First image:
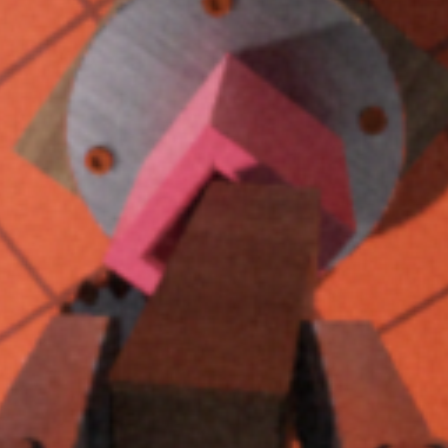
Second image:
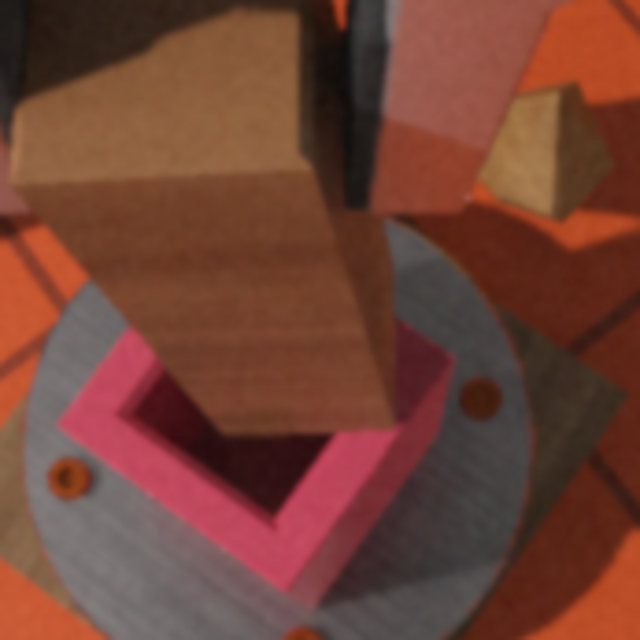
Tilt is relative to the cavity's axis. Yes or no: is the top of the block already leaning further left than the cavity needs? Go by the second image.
yes
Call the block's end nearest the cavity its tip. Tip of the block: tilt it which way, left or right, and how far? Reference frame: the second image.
4° to the left
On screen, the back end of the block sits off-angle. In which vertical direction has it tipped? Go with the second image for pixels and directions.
Up
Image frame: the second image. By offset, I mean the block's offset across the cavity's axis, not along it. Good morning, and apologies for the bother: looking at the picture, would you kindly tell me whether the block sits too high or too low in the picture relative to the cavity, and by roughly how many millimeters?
Too high, by 3.9 mm
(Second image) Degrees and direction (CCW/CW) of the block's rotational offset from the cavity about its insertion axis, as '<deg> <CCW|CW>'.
36 CCW
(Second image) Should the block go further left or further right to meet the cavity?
left
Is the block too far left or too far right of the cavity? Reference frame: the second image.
right
